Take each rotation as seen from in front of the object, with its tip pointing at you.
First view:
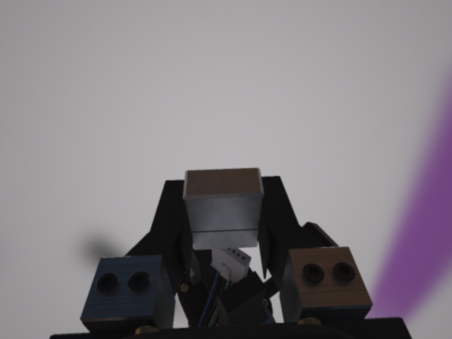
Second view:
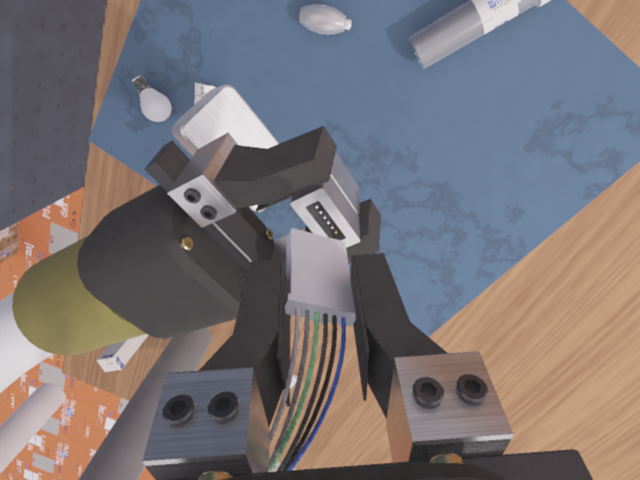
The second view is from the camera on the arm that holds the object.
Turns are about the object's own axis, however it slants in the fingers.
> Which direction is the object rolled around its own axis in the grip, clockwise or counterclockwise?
counterclockwise
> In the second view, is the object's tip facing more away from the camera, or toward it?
away
